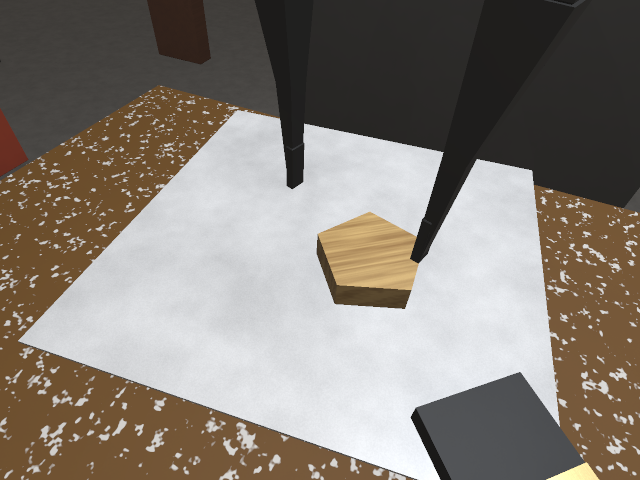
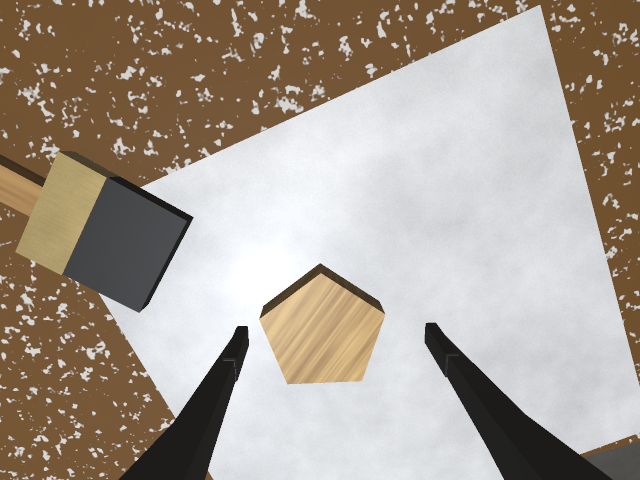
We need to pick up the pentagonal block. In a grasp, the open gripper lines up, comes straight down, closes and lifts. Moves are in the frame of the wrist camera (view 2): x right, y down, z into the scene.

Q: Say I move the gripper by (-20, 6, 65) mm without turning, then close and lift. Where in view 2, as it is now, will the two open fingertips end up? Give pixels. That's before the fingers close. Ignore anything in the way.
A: (237, 318) and (362, 315)

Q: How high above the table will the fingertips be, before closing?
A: -5 mm

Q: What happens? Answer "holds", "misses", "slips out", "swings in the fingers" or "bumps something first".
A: bumps something first

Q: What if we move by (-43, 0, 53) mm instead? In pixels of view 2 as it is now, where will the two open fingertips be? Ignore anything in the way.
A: (193, 312) and (326, 309)

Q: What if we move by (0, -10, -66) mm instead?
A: (200, 364) and (494, 358)

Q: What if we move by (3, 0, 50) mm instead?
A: (271, 313) and (406, 311)

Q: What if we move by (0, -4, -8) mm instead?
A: (245, 330) and (429, 327)
